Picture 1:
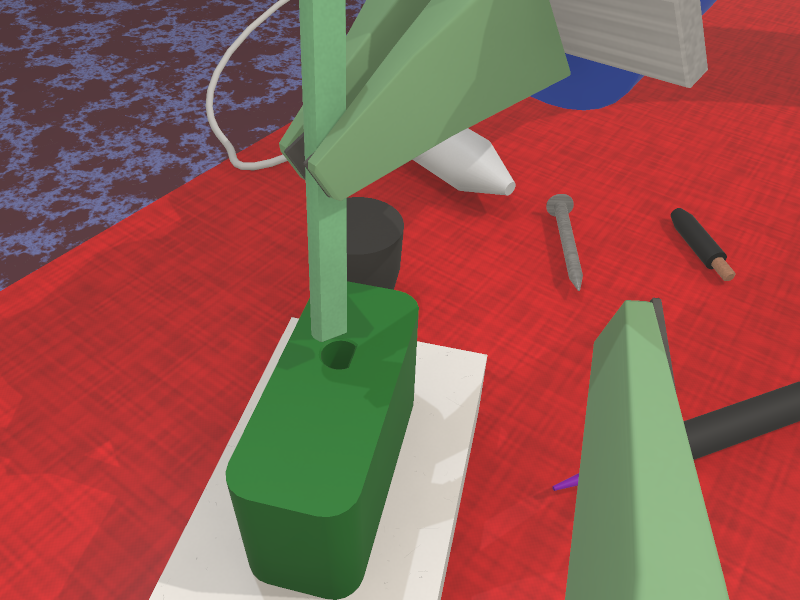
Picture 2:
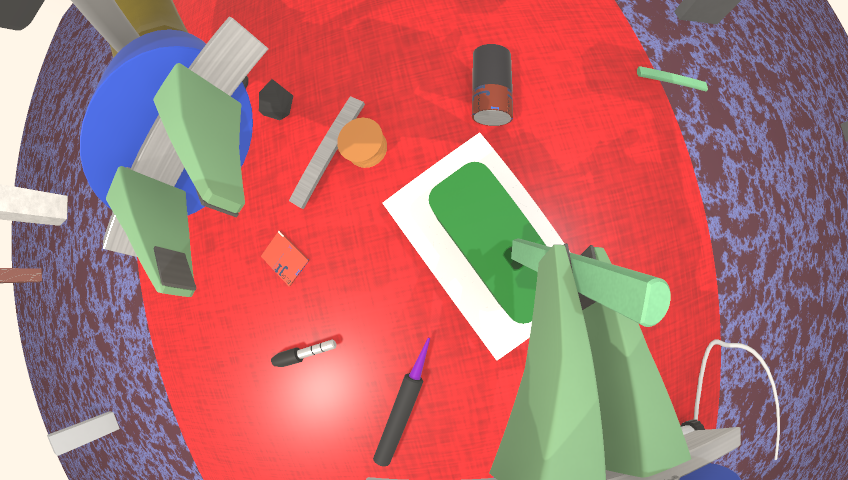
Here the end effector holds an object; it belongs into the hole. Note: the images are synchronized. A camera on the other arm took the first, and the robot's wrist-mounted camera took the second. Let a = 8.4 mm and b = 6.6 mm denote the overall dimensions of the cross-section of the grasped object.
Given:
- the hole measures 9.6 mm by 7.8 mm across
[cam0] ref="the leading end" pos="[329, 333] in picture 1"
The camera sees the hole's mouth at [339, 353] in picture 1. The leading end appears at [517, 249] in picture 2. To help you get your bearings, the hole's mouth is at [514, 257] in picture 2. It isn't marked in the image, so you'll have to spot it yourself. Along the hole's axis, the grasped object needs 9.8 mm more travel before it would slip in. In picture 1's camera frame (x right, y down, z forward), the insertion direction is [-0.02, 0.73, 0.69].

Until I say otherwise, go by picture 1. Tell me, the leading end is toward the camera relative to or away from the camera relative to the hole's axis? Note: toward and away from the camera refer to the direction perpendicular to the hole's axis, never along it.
toward

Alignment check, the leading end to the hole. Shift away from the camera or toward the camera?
away

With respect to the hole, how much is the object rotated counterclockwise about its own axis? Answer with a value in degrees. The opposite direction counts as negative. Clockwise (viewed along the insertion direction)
-40

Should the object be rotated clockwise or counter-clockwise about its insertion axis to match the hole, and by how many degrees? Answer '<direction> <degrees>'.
counter-clockwise 40

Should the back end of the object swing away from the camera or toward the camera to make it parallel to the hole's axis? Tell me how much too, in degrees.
11° toward

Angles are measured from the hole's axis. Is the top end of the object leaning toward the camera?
No

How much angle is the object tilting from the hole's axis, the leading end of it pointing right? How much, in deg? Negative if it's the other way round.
-2

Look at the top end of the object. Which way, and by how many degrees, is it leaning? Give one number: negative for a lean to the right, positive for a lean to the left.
-2°
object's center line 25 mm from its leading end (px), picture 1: [327, 240]
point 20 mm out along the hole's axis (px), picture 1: [336, 295]
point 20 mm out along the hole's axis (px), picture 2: [524, 258]
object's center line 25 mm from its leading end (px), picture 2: [542, 259]
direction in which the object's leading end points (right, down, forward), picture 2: [-0.03, -0.09, 1.00]
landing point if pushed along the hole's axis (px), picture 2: [513, 250]
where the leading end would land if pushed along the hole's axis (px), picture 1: [331, 361]

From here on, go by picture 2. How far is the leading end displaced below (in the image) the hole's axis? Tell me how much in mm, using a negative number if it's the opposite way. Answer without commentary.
-3
